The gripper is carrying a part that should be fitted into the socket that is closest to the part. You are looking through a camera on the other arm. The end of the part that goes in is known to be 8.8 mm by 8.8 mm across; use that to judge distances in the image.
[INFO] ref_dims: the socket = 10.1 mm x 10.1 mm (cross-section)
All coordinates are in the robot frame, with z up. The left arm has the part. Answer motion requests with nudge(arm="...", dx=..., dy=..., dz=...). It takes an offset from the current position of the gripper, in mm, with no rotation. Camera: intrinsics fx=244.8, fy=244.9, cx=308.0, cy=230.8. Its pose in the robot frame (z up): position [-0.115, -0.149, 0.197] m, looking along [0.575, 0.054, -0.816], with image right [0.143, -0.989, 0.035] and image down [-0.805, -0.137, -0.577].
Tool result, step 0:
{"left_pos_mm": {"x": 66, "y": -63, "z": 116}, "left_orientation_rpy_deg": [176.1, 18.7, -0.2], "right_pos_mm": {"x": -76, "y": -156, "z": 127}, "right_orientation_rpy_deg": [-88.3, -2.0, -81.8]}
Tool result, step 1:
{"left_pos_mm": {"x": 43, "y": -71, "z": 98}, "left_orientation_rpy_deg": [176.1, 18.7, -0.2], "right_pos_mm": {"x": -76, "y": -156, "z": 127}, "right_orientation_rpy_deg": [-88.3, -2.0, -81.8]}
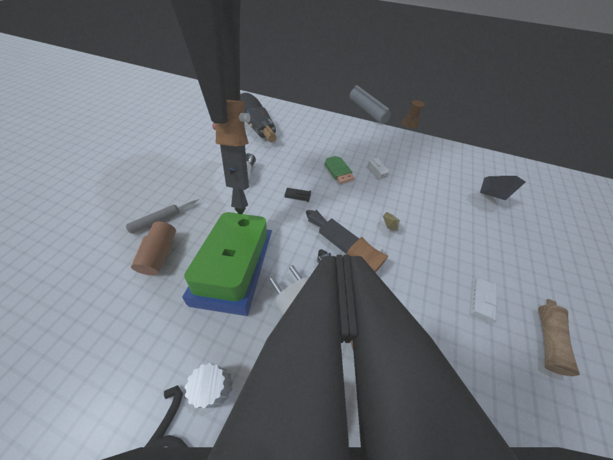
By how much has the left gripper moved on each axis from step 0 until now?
{"x": -23, "y": -8, "z": -18}

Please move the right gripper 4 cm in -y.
nudge(arm="right", dx=0, dy=-40, dz=0)
